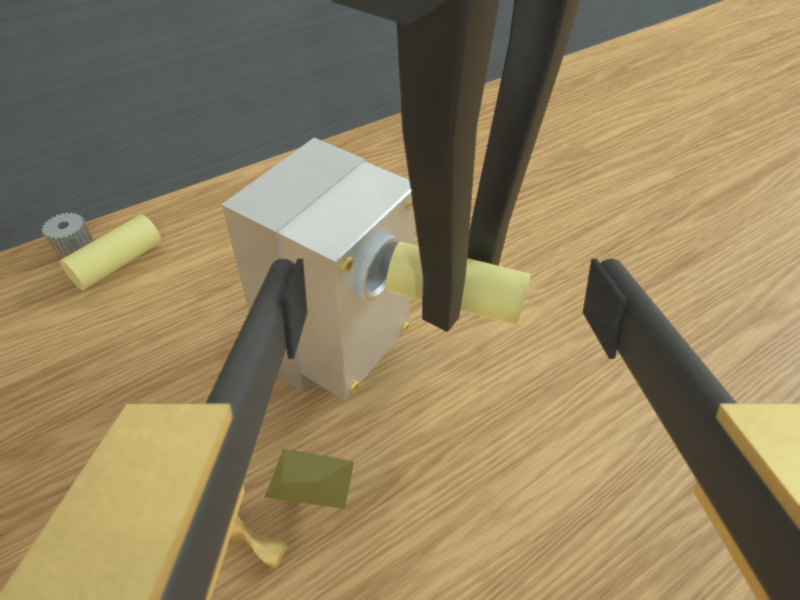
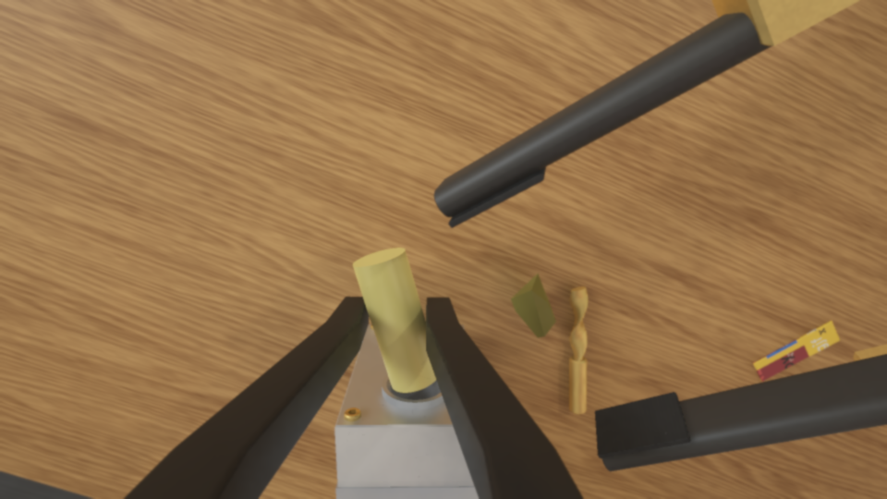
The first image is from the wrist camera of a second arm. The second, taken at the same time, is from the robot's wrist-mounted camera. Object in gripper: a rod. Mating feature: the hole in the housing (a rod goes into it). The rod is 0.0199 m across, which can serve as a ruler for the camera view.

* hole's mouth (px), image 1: x=383, y=269
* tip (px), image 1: x=394, y=266
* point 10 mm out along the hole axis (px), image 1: x=404, y=280
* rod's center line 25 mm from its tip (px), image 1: x=456, y=282
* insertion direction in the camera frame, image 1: [-0.83, -0.43, 0.35]
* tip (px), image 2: x=415, y=377
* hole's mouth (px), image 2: x=416, y=383
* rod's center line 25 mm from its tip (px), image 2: x=398, y=320
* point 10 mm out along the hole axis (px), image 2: x=416, y=360
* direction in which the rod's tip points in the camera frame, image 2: [0.25, 0.94, 0.25]
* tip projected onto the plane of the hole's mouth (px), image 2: x=415, y=389
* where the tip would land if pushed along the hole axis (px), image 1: x=383, y=261
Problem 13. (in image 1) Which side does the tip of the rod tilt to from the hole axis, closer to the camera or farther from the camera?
closer
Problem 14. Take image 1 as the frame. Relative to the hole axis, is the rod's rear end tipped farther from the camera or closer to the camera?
farther
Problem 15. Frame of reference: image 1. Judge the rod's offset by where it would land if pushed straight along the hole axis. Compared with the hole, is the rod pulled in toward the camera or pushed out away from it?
Pulled in
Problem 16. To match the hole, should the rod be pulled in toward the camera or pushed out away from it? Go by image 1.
Pushed out
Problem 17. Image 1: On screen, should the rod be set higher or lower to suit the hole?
lower
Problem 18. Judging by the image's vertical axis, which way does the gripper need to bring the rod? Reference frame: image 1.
Down
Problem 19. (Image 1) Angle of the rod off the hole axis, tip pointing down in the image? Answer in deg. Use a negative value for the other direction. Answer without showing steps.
12
